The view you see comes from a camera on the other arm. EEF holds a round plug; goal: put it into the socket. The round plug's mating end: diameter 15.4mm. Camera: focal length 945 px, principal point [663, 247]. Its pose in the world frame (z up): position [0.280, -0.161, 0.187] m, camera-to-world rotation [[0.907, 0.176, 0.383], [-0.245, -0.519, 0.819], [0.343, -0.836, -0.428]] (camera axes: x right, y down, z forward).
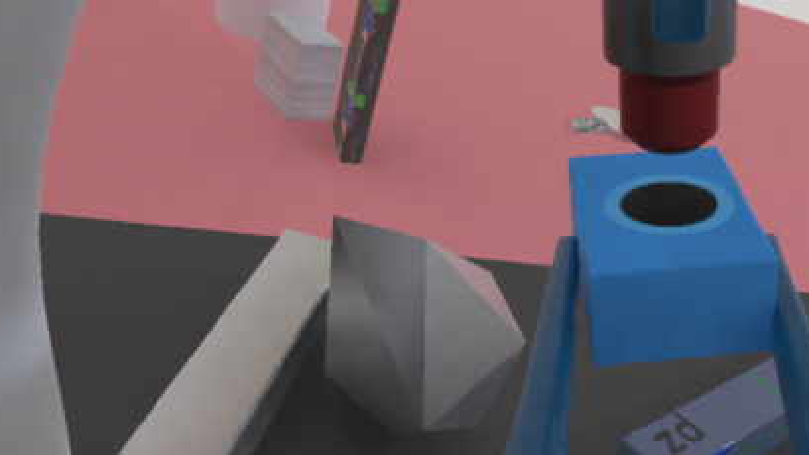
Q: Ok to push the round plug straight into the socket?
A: Yes. It's lined up and straight, so guide it straight in.
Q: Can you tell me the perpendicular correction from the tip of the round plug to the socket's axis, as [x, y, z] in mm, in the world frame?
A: [0.0, 0.0, 0.0]
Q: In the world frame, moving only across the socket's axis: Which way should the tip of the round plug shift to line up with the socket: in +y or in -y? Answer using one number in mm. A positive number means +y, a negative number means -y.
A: 0
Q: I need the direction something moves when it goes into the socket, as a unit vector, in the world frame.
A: [0.35, -0.04, -0.94]
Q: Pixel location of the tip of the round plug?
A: [669, 140]
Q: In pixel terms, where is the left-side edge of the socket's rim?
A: [619, 203]
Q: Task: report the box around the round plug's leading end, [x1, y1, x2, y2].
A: [635, 127, 703, 154]
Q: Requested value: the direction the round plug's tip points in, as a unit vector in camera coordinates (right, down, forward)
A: [0.00, 0.87, 0.50]
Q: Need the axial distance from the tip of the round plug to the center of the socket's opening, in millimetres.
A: 11 mm
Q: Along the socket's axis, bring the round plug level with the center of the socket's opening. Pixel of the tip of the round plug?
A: [669, 203]
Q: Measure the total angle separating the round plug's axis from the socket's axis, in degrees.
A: 0°
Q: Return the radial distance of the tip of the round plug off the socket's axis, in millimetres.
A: 0 mm
